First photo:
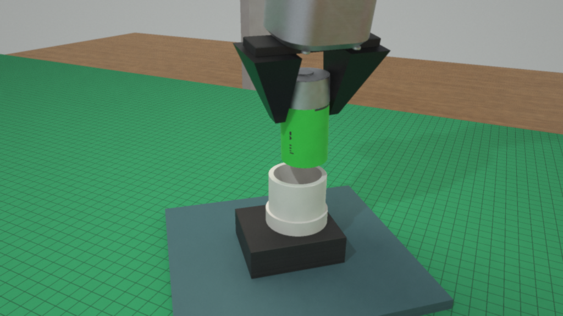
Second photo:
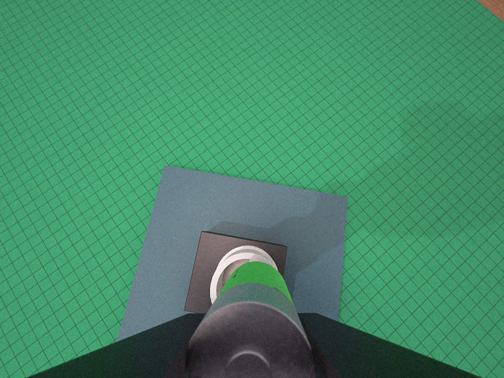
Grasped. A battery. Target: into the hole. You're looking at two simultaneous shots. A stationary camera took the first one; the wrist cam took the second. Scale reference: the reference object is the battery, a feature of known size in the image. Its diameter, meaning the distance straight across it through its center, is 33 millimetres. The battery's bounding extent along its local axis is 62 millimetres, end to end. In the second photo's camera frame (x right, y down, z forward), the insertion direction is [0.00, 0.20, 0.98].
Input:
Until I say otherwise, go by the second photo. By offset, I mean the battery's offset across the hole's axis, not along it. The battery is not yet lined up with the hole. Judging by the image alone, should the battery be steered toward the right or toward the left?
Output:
Toward the left
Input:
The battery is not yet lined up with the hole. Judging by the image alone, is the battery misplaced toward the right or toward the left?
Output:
Toward the right
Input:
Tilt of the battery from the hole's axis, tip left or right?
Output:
right
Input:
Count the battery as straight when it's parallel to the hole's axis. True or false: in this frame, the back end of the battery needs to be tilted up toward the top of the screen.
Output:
True
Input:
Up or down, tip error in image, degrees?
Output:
Up 2.0°
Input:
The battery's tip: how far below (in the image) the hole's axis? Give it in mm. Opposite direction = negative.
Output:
-0.9
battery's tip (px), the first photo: (304, 157)
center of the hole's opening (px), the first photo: (297, 173)
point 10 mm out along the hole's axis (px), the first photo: (298, 160)
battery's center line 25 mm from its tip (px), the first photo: (304, 125)
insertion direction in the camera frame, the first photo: [-0.01, 0.91, 0.41]
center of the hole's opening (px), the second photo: (246, 289)
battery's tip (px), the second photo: (256, 293)
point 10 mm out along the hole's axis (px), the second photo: (245, 295)
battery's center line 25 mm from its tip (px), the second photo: (254, 313)
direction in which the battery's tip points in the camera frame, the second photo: [0.05, 0.17, 0.98]
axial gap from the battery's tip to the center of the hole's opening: 10.9 mm
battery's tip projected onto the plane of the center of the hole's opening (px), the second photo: (255, 288)
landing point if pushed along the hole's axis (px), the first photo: (303, 171)
